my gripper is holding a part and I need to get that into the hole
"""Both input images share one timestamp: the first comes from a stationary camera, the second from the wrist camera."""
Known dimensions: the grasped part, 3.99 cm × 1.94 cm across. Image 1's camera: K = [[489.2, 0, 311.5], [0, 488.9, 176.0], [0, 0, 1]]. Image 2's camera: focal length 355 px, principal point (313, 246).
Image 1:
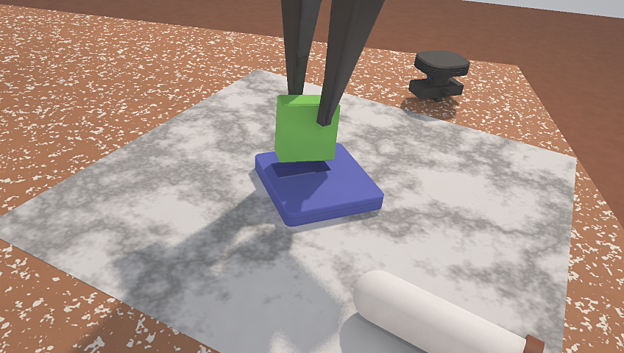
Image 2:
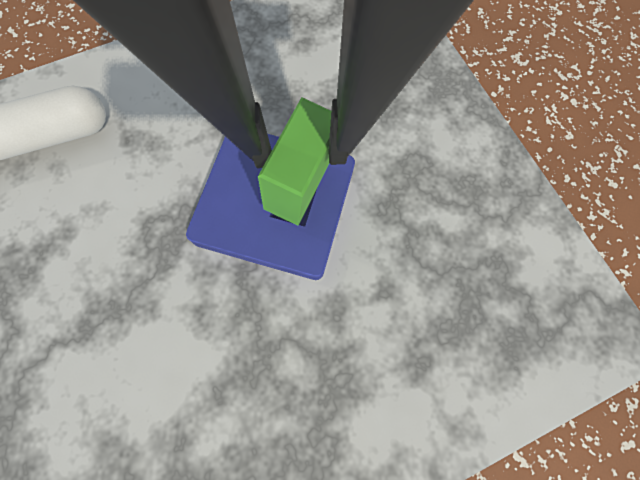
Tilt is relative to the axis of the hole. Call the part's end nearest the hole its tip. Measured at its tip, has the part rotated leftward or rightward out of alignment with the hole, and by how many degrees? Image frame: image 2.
Leftward, 3.9°
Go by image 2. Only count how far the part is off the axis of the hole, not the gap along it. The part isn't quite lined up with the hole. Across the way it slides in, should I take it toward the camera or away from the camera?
away
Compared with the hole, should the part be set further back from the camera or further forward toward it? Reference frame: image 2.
Further back
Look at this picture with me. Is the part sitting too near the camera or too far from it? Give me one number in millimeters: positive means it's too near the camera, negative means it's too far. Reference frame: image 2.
+2.2 mm
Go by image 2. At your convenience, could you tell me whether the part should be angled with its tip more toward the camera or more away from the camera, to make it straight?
Toward
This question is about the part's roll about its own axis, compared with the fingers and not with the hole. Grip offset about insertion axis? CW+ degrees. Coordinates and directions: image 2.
+27.6°
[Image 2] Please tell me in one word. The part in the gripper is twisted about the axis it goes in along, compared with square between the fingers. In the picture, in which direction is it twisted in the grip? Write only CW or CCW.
CW
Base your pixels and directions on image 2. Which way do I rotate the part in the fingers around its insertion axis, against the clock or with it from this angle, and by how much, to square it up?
Against the clock, 27.6°
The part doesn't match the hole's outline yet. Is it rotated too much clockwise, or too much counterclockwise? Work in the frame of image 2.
It's rotated too much clockwise.
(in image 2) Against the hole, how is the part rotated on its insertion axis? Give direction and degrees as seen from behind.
Clockwise 8.8°
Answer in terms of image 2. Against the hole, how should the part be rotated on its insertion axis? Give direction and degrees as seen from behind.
Anticlockwise 8.8°
